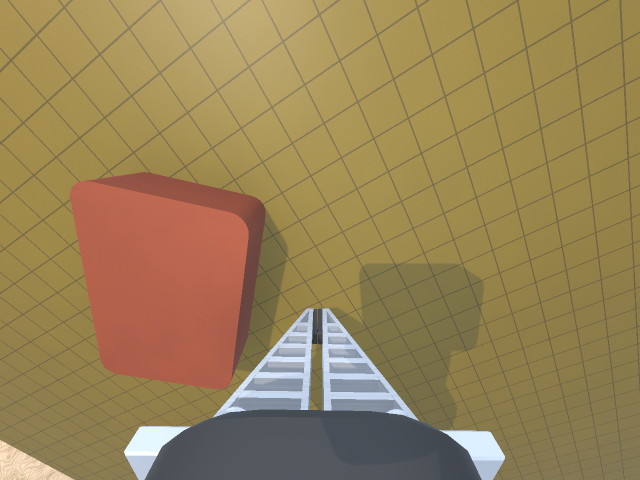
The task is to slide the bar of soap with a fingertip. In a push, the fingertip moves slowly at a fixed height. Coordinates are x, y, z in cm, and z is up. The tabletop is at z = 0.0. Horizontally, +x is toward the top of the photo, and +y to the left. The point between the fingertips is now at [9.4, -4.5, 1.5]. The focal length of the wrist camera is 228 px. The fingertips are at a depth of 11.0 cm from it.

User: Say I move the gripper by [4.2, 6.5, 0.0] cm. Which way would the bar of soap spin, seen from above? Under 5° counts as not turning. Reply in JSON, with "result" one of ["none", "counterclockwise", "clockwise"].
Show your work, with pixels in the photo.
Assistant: The push goes from [317, 313] to [160, 231].
In the photo, it goes mostly left.
The center of mass is at [183, 287].
The push's line passes above the center of mass.
Pushing left, above the center of mass, turns it counterclockwise.
Answer: {"result": "counterclockwise"}
